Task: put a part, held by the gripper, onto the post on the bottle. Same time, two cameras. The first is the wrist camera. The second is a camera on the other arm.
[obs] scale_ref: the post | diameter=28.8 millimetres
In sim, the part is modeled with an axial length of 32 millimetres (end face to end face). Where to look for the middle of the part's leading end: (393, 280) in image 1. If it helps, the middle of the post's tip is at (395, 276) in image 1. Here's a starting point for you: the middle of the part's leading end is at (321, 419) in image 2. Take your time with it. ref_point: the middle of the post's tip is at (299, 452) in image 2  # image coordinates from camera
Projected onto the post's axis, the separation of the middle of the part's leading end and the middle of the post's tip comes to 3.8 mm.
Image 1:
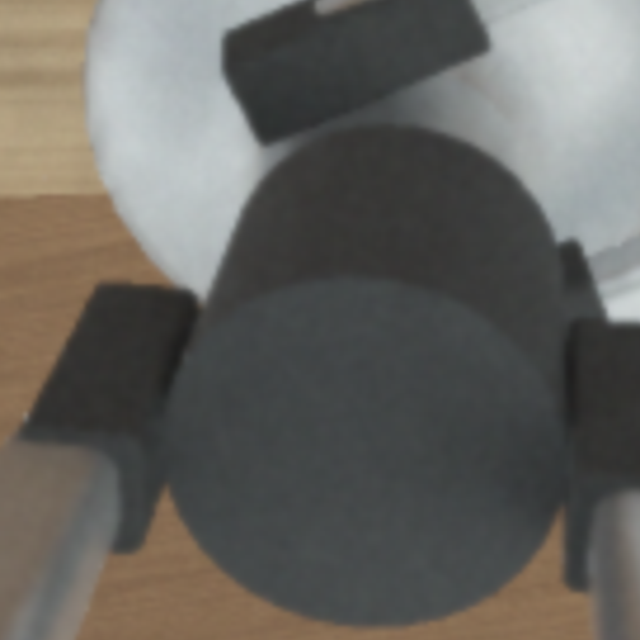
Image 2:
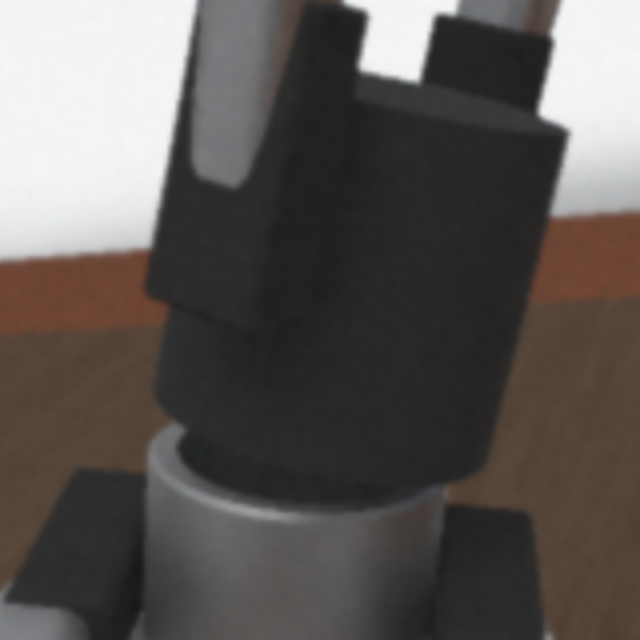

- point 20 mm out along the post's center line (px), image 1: (401, 397)
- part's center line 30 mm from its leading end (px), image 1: (363, 449)
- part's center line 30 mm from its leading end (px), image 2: (390, 109)
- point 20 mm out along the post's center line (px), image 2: (314, 251)
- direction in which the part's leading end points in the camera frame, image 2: [-0.21, 0.94, 0.25]
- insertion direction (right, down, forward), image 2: [-0.08, 0.95, 0.30]
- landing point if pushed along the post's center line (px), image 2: (318, 456)
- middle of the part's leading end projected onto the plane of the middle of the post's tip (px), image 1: (392, 259)
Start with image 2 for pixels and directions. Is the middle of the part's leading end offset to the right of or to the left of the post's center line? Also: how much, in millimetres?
right, 2 mm
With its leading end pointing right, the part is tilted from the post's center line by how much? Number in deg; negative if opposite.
-8
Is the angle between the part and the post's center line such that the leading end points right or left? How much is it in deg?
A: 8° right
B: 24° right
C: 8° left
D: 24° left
C
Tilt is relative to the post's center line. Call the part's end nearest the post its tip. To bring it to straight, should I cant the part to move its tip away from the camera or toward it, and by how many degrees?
Tip away from the camera, 3°
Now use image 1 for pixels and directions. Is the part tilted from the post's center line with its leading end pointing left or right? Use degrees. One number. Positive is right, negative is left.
6
